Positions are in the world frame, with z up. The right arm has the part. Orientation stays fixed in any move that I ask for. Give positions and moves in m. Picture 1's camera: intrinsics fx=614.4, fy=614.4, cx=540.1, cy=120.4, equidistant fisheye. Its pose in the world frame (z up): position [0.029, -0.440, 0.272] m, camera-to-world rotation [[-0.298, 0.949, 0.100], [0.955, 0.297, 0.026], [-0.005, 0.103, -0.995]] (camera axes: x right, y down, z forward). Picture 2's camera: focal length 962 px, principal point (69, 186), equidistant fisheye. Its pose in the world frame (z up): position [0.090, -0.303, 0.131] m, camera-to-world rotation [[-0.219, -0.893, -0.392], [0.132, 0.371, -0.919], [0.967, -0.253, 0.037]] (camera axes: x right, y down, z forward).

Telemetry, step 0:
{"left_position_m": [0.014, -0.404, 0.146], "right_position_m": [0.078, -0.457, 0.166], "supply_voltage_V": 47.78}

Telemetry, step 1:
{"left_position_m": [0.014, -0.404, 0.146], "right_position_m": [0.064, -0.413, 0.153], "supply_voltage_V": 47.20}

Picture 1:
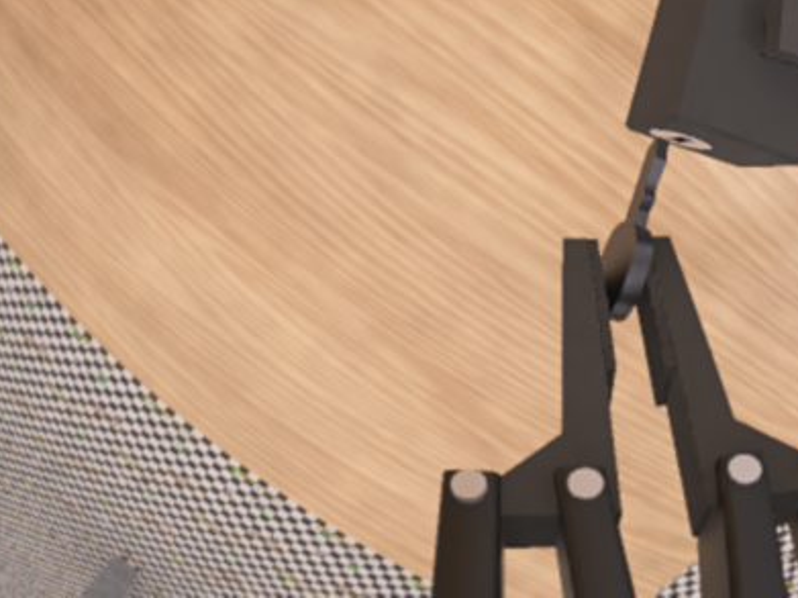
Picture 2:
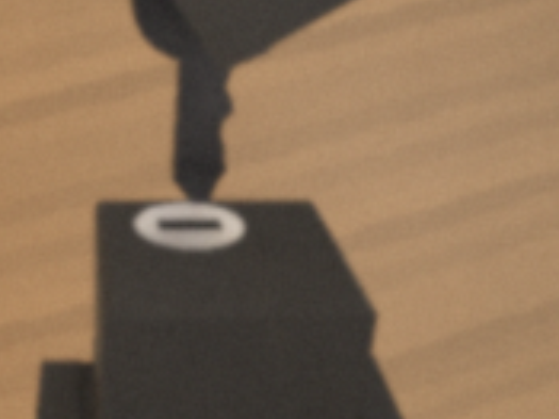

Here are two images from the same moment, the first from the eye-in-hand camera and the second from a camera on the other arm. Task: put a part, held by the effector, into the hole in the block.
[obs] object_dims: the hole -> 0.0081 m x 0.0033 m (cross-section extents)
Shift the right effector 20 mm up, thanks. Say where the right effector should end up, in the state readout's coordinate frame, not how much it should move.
[0.064, -0.413, 0.173]
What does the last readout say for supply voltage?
47.20 V
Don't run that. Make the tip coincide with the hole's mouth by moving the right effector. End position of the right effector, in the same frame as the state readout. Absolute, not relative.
[0.063, -0.409, 0.151]
